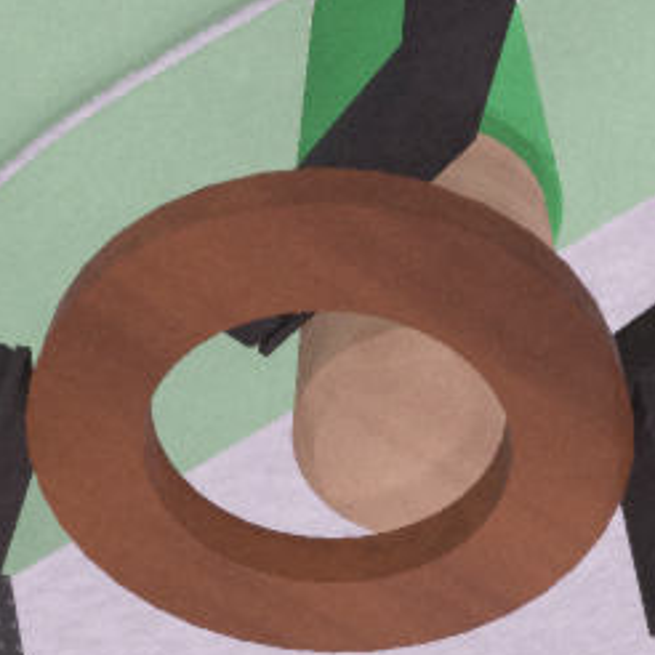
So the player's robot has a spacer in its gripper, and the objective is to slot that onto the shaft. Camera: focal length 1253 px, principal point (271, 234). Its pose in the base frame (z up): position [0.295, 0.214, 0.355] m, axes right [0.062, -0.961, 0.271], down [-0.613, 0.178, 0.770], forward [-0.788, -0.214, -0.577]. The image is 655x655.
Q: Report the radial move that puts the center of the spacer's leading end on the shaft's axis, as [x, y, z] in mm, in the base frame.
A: [-10.9, -8.6, 7.1]
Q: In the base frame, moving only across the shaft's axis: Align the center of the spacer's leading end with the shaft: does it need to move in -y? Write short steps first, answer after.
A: Move right ≈ 8.8 mm, along [0.14, -0.94, 0.31]
Move away from the camera ≈ 12.8 mm, along [-0.94, -0.03, 0.34]
y: 8.8 × -0.94 + 12.8 × -0.03 = -8.7 mm
=> Yes
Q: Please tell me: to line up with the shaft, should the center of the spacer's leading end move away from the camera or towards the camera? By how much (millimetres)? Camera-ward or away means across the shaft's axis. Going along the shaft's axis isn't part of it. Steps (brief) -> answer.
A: Leading end at (327, 414), shaft at (440, 457)
Gap along the axis ≈ 8.9 mm
Pushed straight on, it lands at (330, 337)
Its miss has a component of 119.8 px towards the camera
Scale that way ≈ 9.33 px/mm
Offset = 119.8 / 9.33 = 12.8 mm
=> Away, 12.8 mm
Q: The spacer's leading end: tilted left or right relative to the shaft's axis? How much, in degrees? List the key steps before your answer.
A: Leading end at (327, 414)
10 mm back along its center line: (323, 516)
If it were straight, that would be at (322, 516)
The difference has a component of 1.1 px right
At about 15.1 px/mm, that's 1.1 / 15.1 = 0.1 mm
Its back end leans asin(0.1 / 10) = 1° that way, so its leading end points left
=> Left, 1°
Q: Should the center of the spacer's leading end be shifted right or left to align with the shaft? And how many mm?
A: Right, 8.8 mm
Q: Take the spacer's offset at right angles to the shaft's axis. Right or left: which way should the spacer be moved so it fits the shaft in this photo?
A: right
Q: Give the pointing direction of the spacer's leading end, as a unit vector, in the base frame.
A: [-0.31, -0.34, -0.89]
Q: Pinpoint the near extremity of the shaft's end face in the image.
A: (442, 359)
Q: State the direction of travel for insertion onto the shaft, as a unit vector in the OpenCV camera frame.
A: [0.07, -0.56, 0.83]
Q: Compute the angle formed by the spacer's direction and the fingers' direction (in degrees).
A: 0°
